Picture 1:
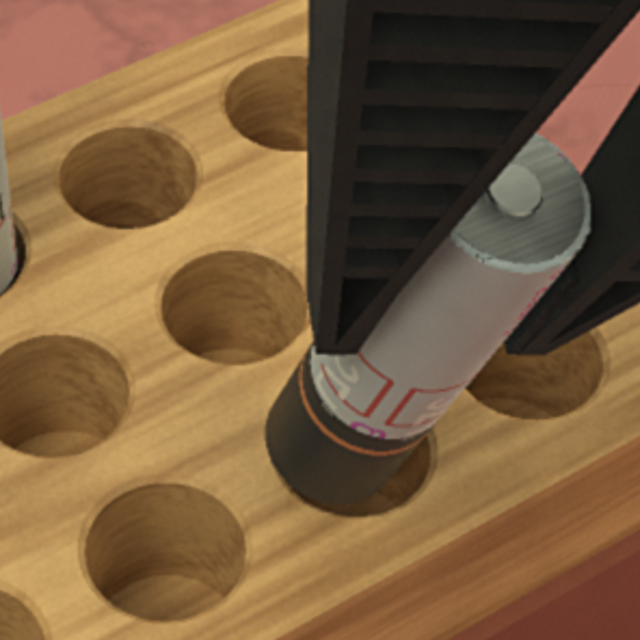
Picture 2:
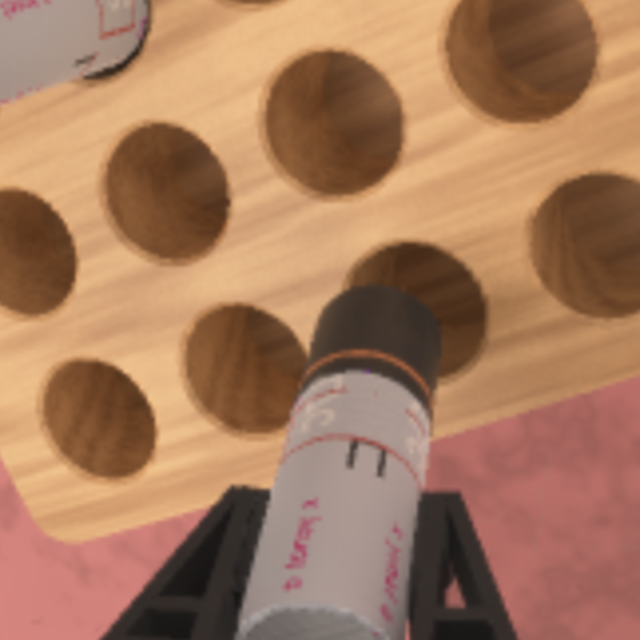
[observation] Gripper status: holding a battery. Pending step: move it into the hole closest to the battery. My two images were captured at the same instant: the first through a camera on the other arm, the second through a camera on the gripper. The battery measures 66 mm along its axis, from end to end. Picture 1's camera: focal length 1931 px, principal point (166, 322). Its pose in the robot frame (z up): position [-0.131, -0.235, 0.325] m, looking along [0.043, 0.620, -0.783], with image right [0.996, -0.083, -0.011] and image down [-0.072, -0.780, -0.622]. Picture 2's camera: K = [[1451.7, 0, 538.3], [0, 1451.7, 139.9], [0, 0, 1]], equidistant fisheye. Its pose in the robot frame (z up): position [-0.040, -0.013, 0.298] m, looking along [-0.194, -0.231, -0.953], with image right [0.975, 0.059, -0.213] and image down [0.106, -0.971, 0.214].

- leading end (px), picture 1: (330, 441)
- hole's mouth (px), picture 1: (353, 447)
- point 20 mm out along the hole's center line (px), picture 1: (363, 358)
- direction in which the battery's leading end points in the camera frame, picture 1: [-0.22, 0.45, 0.87]
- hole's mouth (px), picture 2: (414, 314)
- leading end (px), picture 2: (378, 338)
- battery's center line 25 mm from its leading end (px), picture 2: (357, 443)
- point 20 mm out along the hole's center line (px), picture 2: (370, 363)
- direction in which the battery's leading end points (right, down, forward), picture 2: [0.01, -0.42, 0.91]
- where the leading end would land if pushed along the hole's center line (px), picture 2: (389, 326)
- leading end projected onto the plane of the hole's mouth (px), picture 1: (328, 463)

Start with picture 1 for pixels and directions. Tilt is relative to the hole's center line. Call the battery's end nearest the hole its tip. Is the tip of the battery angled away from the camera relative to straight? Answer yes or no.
yes

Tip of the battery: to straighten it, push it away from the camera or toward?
Toward

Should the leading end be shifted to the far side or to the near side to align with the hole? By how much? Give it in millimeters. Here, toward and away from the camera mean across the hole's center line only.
3 mm to the far side

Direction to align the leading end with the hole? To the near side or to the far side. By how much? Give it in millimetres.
3 mm to the far side

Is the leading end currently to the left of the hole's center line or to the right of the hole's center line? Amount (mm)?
3 mm left

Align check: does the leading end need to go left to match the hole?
no

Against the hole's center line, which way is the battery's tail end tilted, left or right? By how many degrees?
14 degrees right

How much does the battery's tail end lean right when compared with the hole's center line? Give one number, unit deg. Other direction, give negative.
14
